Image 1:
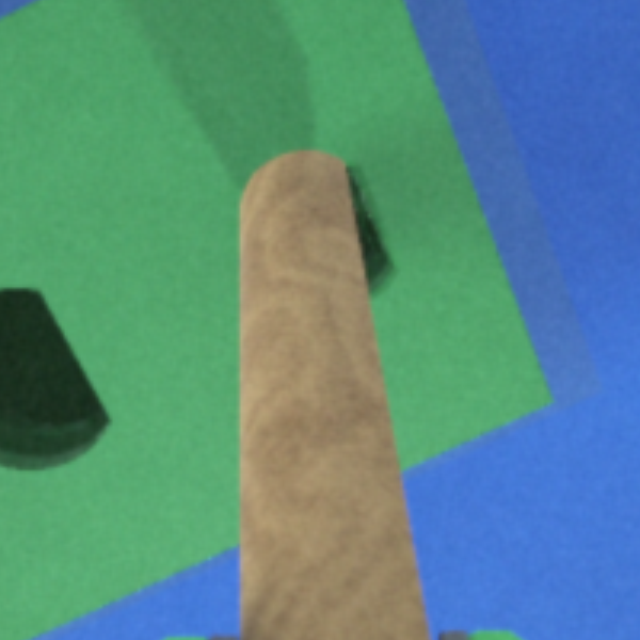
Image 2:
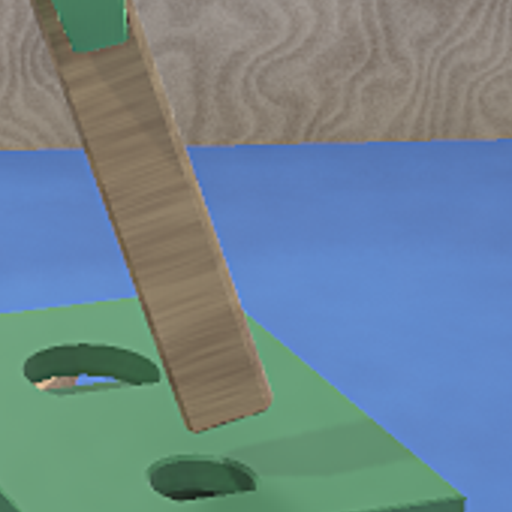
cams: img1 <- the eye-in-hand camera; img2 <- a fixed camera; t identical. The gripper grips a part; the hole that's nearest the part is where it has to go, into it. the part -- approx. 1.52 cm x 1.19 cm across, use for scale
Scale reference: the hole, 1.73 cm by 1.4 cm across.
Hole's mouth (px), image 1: (336, 236)
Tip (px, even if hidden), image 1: (305, 211)
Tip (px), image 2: (229, 413)
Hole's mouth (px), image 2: (203, 479)
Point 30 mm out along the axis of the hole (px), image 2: (216, 309)
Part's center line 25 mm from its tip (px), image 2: (180, 277)
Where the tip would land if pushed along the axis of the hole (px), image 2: (225, 468)
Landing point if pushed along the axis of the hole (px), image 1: (299, 205)
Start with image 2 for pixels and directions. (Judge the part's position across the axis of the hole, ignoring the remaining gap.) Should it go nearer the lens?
Yes
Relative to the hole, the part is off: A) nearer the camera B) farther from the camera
B
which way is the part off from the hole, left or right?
right
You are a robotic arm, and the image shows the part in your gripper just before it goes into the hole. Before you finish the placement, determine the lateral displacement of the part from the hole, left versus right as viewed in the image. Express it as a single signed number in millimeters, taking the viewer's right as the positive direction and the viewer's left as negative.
+3 mm
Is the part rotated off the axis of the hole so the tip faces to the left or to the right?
Right
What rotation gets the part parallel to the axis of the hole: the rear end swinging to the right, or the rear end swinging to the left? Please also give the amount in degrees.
Right, 22°
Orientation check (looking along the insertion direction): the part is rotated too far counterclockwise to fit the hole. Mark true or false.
False
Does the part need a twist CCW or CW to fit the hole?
It needs a 23° twist CCW.
